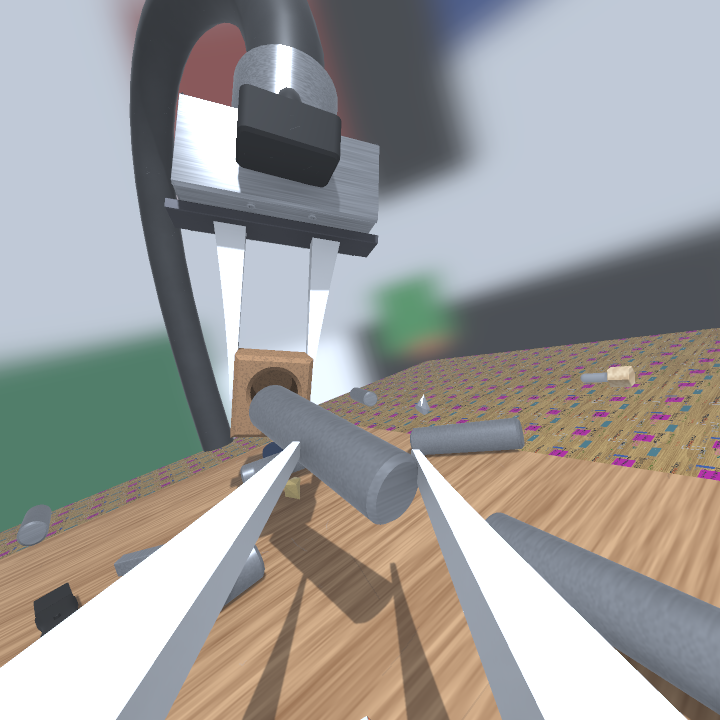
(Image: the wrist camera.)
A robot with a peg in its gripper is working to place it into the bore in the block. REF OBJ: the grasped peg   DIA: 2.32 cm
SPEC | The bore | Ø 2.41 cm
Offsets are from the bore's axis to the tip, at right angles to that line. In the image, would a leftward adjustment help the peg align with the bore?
No
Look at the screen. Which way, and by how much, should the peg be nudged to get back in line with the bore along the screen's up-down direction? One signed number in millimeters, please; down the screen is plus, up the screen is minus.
-4.6 mm
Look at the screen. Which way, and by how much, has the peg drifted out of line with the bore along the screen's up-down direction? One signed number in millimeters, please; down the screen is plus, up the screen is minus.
+4.6 mm
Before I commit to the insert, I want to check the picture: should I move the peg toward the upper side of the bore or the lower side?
Move it toward the upper side in the picture.
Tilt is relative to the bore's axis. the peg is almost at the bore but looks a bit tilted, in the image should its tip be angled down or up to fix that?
its tip should be angled down.
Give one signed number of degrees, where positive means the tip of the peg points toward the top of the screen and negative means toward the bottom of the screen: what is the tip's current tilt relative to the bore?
6
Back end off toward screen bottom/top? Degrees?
Toward screen bottom, 6°
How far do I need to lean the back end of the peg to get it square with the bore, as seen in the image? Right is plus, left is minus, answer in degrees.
-24°
